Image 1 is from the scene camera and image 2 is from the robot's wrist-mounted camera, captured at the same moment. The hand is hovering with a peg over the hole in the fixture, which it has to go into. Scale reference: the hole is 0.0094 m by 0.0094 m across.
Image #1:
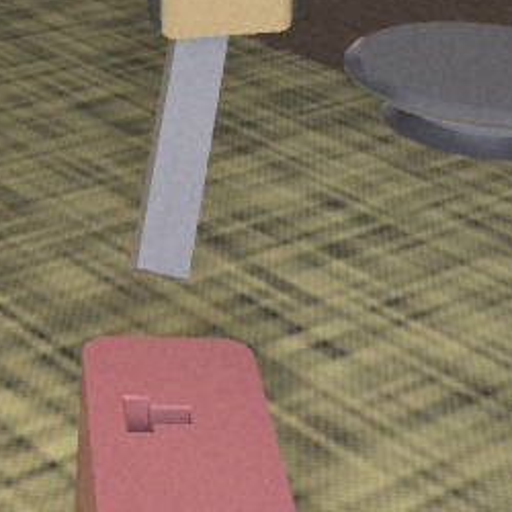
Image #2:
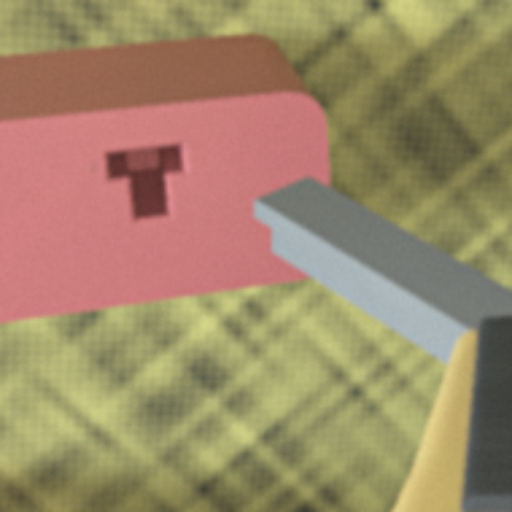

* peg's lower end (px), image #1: [159, 274]
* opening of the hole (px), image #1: [158, 414]
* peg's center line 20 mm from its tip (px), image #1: [181, 145]
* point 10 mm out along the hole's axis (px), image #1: [162, 353]
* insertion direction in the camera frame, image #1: [-0.05, 0.95, 0.32]
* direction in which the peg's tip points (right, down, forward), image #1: [-0.18, 0.96, -0.22]
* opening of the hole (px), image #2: [148, 184]
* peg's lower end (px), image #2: [282, 217]
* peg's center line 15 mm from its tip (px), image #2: [370, 271]
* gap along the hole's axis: 15.3 mm
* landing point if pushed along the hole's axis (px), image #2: [263, 173]
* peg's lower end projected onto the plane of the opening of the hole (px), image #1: [153, 364]
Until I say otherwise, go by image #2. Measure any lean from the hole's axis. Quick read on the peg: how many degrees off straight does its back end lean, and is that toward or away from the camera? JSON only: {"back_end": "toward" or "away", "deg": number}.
{"back_end": "away", "deg": 17}
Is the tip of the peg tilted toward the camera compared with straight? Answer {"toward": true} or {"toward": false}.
{"toward": true}
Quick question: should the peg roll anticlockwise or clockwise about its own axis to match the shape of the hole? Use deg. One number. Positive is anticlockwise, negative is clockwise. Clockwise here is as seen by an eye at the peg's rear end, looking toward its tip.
-1
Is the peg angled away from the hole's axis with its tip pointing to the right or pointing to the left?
left
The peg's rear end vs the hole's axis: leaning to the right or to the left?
right
